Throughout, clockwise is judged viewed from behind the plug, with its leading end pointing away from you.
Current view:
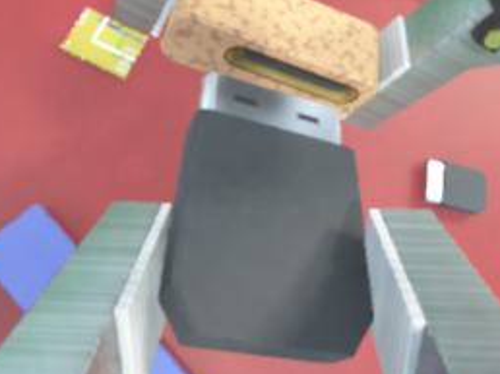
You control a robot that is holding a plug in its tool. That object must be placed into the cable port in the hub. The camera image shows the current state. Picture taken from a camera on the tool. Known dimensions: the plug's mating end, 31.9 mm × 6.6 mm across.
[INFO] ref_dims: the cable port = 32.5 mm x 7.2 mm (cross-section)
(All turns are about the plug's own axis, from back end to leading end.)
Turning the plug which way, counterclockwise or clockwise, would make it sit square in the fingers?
counterclockwise

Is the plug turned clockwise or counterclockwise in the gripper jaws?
clockwise
